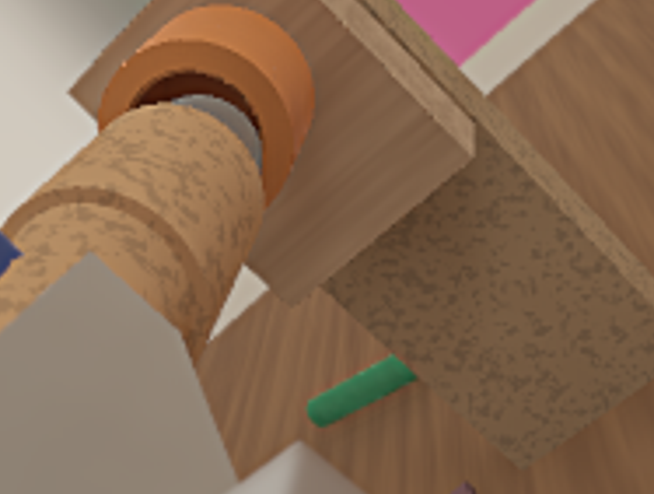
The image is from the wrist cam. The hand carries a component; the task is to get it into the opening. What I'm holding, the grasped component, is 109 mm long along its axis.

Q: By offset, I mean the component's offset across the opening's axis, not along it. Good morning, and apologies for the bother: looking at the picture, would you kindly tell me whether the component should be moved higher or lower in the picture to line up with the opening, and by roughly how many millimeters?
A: Higher, by 2.6 mm
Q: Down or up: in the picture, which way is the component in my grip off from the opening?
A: down
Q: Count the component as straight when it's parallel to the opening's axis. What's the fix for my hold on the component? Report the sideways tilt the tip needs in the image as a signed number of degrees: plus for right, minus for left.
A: 2°
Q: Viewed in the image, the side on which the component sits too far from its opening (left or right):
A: Right
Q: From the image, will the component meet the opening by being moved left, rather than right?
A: Yes
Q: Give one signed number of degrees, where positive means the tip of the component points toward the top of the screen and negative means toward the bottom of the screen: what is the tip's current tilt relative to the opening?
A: -4
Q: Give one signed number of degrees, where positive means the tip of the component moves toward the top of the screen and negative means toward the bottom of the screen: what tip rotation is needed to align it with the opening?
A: 4
